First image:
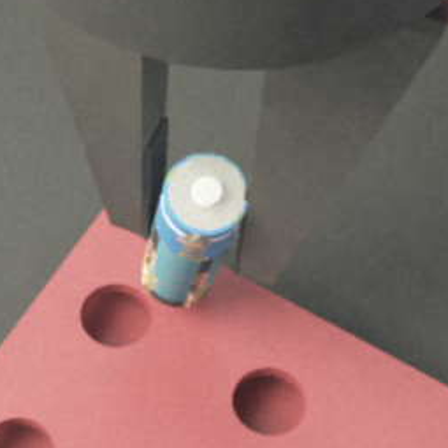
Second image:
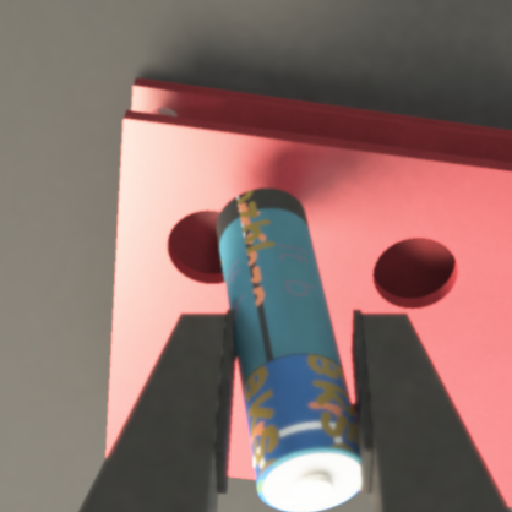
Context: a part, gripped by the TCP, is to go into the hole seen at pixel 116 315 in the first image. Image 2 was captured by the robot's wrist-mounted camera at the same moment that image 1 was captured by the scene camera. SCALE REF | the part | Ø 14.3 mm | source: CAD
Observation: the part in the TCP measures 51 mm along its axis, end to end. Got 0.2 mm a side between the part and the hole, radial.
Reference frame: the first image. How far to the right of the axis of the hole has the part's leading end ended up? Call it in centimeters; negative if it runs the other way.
1.19
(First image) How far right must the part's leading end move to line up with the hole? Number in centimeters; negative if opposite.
-1.19
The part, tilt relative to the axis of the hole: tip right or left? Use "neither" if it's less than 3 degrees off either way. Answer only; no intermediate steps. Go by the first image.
left
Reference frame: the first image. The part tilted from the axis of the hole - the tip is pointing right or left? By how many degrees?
3.9 degrees left
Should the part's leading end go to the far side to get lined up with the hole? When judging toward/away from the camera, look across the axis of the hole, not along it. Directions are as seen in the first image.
no
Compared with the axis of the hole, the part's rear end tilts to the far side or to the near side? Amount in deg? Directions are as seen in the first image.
13.9 degrees to the near side
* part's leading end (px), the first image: [177, 273]
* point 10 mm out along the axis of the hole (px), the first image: [116, 291]
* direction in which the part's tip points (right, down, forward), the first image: [-0.03, 0.25, 0.97]
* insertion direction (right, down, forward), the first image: [0.02, 0.48, 0.88]
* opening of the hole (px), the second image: [210, 248]
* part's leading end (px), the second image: [261, 221]
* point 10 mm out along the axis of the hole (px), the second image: [206, 280]
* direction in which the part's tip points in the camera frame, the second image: [-0.15, -0.76, 0.64]
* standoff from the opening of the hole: 0.79 cm
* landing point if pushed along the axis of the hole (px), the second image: [262, 197]
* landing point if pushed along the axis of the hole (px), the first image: [175, 292]
